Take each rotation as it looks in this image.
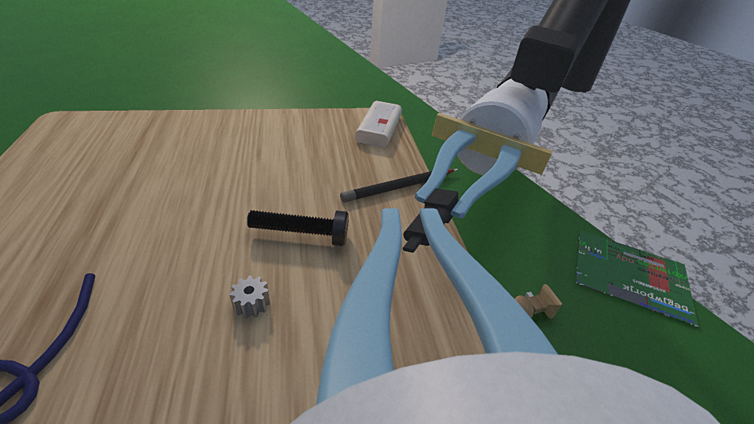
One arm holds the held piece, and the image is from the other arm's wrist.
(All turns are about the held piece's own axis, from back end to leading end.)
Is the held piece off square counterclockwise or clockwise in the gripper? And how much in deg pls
Counterclockwise, 16°
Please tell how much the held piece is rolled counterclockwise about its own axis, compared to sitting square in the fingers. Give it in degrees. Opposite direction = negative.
+16
